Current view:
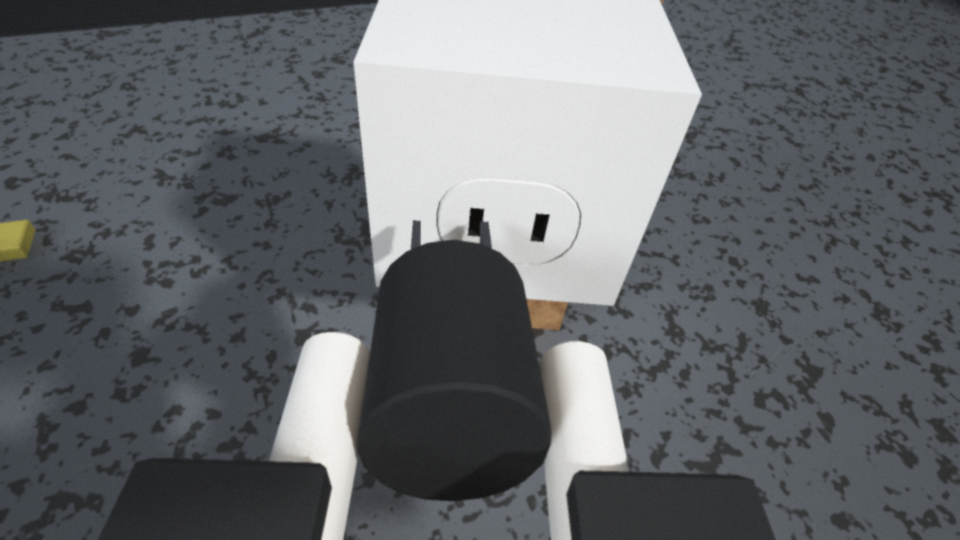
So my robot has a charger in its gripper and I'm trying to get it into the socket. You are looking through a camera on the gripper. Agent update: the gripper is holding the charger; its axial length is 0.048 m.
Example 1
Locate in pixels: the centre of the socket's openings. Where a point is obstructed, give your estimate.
(507, 225)
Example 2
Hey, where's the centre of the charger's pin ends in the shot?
(450, 233)
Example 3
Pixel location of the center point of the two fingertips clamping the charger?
(455, 358)
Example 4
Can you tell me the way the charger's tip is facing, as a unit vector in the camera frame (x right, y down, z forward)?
[-0.06, -0.61, 0.79]
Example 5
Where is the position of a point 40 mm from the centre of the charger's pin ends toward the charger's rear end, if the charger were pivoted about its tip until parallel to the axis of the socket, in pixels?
(428, 430)
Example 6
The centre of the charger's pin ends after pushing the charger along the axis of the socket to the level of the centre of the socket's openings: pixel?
(452, 218)
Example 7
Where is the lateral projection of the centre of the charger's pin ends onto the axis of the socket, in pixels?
(507, 240)
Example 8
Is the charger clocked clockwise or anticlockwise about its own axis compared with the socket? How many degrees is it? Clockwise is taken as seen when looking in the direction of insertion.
Anticlockwise, 1°
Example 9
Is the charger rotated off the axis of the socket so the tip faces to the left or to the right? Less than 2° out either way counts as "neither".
Left
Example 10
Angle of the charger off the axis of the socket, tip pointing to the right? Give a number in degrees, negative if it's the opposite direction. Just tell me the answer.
-5
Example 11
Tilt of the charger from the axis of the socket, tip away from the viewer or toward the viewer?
Away
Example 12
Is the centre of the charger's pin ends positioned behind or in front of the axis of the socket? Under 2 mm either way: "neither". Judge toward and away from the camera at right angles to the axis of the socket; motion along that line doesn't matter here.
neither
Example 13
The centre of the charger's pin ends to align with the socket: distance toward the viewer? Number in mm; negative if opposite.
-0.9
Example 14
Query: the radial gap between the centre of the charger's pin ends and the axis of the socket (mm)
11.0 mm
